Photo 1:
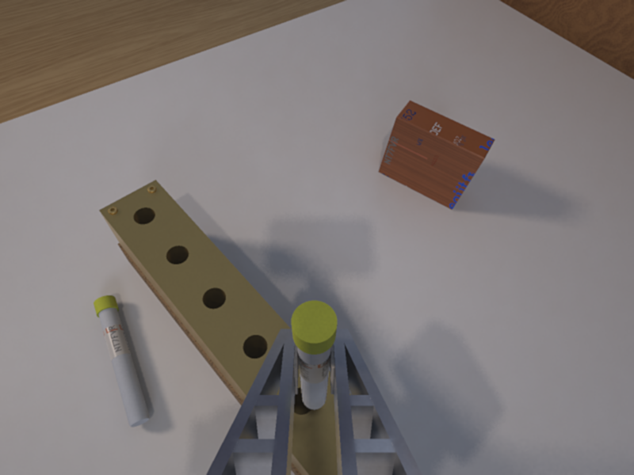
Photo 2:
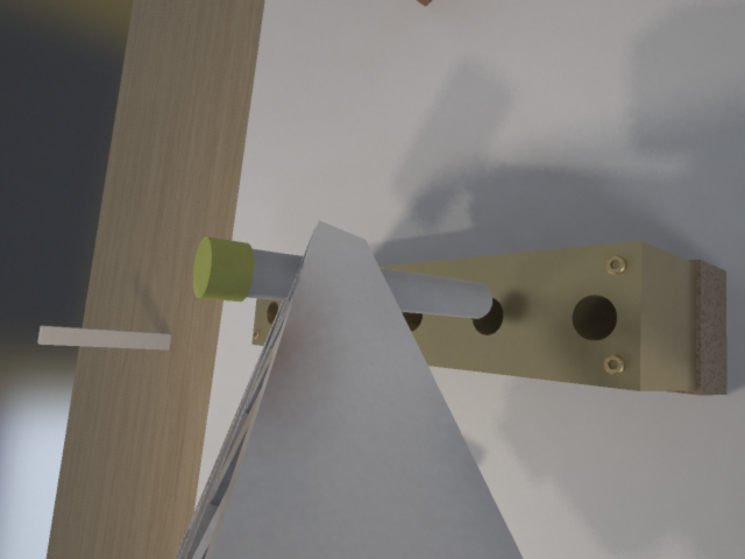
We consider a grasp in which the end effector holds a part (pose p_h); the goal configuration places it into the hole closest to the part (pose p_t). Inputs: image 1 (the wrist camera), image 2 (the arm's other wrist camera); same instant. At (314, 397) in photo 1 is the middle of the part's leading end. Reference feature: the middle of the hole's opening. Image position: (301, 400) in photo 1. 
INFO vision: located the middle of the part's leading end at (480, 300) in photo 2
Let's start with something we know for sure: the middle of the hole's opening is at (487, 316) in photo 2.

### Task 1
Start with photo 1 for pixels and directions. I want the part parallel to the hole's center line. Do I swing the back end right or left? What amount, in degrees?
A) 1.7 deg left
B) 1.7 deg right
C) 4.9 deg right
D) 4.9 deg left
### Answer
C
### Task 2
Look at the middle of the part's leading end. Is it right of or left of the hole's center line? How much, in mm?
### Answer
right, 5.0 mm
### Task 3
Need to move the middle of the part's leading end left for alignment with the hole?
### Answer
yes
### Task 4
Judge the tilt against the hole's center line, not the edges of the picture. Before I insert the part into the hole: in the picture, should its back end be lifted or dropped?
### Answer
Dropped
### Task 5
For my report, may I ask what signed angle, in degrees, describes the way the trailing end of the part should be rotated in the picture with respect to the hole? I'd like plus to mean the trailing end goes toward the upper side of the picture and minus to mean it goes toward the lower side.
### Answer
-3.5°
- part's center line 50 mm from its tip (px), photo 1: (314, 356)
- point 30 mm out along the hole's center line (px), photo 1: (306, 385)
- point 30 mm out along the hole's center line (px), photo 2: (415, 305)
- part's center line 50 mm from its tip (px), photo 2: (323, 282)
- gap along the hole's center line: 8.0 mm
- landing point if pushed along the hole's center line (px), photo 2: (497, 303)
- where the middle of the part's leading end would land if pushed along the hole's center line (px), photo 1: (312, 400)
